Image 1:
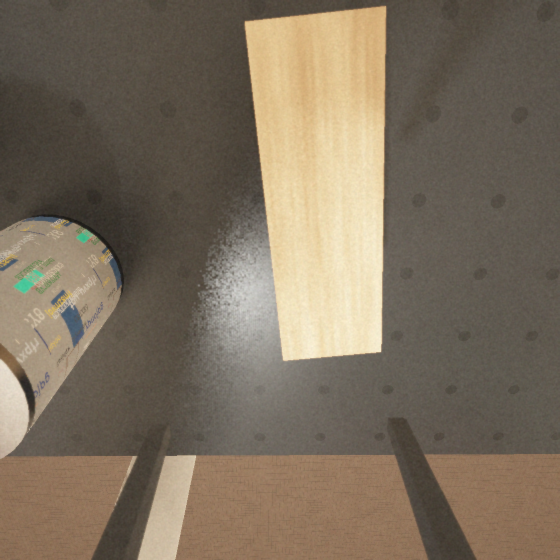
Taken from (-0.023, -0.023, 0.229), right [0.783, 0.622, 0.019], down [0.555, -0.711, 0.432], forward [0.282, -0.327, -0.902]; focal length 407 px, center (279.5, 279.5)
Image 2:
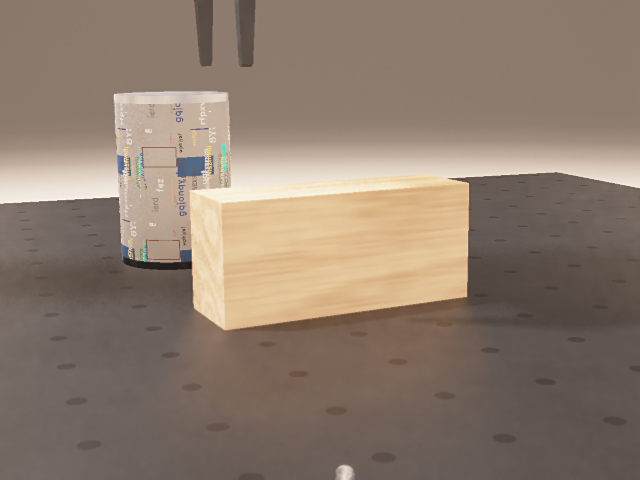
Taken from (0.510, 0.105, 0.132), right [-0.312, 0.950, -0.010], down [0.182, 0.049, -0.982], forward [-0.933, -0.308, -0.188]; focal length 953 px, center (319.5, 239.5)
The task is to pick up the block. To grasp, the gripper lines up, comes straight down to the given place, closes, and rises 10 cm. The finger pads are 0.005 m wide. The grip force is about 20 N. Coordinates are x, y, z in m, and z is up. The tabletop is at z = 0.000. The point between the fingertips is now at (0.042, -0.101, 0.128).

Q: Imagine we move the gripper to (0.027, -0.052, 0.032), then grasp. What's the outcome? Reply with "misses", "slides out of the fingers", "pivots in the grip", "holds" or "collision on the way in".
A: holds

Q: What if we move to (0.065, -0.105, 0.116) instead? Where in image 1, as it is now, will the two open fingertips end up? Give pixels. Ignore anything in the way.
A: (224, 437) and (415, 431)

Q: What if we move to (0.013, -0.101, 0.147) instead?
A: (59, 434) and (329, 427)

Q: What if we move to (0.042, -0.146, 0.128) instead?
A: (106, 501) and (302, 495)

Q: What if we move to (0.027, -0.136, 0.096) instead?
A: (110, 403) and (283, 399)

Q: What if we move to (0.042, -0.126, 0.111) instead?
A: (145, 432) and (330, 427)

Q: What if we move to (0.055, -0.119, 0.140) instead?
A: (166, 507) and (386, 501)

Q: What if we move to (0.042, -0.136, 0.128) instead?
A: (118, 485) and (319, 480)
